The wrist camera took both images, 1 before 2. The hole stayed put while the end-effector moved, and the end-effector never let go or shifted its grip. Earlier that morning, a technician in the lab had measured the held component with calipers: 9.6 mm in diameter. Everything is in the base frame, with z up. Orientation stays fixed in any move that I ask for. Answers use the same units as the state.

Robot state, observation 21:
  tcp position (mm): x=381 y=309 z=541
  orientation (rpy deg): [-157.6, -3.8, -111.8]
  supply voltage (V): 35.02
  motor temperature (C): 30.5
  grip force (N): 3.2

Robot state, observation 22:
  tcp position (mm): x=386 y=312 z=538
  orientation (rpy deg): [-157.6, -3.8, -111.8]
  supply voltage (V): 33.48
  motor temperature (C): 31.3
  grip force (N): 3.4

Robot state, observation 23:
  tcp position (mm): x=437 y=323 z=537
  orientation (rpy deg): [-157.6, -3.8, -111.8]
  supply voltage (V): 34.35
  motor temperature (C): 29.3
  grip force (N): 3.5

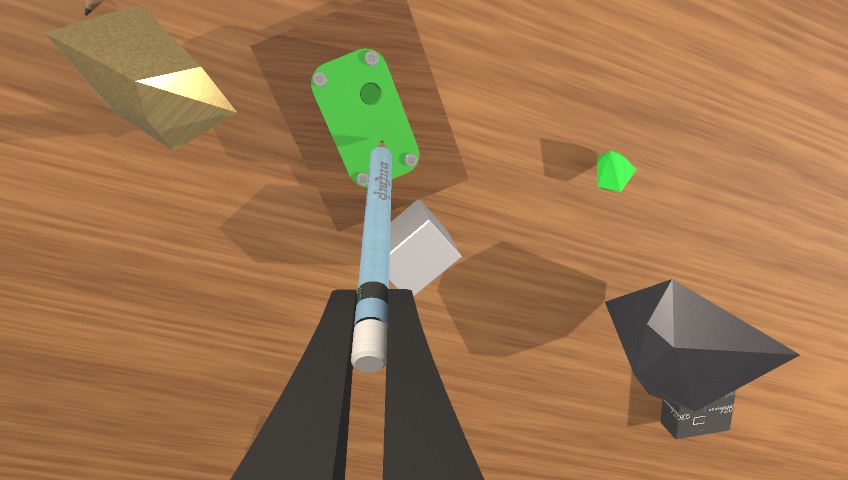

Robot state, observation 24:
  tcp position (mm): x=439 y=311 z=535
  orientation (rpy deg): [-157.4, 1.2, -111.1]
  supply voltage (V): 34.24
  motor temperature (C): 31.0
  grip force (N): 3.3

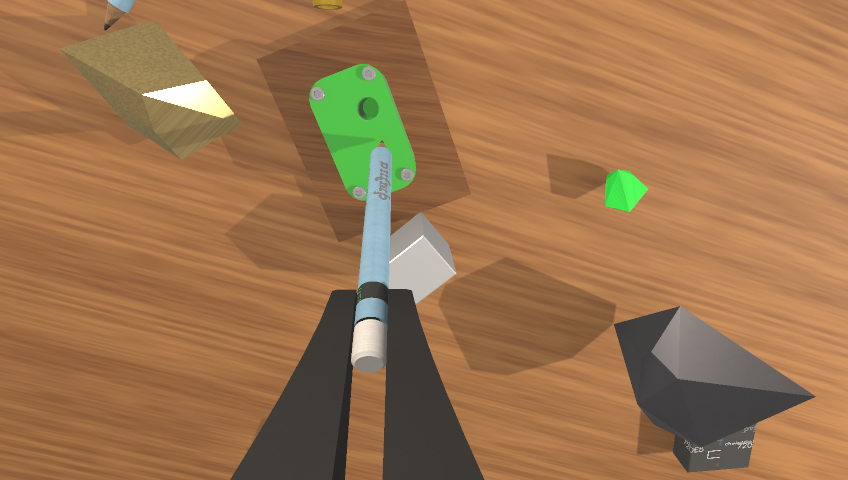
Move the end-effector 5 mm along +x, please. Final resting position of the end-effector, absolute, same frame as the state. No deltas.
x=444 y=311 z=535

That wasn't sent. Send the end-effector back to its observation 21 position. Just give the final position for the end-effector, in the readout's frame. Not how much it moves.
x=381 y=309 z=541
